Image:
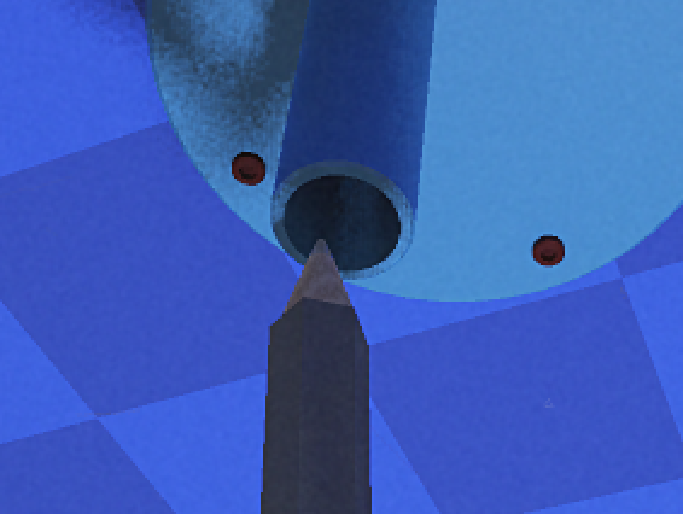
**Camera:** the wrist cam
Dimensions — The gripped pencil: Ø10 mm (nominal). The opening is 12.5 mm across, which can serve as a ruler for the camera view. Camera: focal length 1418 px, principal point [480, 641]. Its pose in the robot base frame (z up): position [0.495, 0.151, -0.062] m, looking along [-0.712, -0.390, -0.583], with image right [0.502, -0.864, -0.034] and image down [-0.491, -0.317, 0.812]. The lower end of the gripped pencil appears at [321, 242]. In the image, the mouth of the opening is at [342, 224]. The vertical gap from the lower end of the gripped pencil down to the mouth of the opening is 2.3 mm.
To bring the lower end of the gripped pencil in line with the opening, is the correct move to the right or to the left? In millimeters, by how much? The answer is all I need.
Right, 1.9 mm
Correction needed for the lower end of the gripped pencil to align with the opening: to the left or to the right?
Right
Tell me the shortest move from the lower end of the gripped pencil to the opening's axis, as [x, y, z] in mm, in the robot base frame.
[1.5, -1.5, 0.0]
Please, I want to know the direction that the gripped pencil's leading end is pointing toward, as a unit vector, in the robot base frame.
[-0.08, 0.06, -1.00]
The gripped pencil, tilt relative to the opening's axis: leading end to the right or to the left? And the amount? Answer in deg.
Left, 5°
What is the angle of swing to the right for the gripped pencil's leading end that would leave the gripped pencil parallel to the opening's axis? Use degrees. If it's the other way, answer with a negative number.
5
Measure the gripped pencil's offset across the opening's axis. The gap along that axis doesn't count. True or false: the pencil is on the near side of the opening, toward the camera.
False
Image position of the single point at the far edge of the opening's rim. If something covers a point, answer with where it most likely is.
[335, 270]
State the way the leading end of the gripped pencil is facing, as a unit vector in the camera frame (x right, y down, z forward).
[-0.06, -0.79, 0.61]
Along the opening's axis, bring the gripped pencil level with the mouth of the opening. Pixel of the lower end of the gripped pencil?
[323, 228]
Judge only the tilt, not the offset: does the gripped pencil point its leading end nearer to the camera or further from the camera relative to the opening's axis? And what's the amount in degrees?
Further, 3°
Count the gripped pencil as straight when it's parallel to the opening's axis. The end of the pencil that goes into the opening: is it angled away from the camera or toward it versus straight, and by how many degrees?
Away from the camera, 3°
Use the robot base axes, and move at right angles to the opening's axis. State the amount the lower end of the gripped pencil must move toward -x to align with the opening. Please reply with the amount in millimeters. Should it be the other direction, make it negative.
-1.5
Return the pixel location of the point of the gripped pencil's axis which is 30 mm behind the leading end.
[317, 442]
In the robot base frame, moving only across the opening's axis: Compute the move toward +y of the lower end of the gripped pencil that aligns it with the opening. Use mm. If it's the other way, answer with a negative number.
-1.5
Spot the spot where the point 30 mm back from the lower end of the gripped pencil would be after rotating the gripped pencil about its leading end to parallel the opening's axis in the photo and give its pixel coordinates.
[289, 450]
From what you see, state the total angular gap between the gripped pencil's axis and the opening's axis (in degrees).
6°
